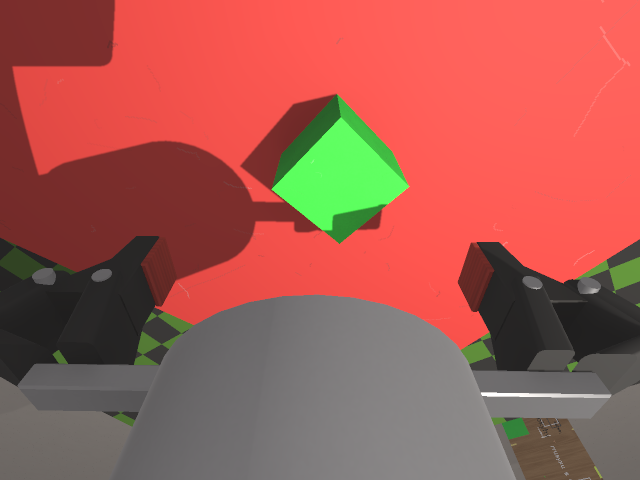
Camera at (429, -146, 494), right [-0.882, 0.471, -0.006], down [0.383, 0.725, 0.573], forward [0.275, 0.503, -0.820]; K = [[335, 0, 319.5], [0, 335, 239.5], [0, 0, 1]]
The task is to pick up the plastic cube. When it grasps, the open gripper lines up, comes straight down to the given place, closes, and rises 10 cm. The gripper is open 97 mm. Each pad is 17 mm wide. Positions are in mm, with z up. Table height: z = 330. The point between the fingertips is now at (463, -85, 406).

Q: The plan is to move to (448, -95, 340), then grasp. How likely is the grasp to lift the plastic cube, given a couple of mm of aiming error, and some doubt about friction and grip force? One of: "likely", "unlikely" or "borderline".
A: borderline

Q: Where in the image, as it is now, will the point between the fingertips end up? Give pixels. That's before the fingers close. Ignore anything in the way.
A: (337, 146)

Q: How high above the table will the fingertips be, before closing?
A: 10 mm
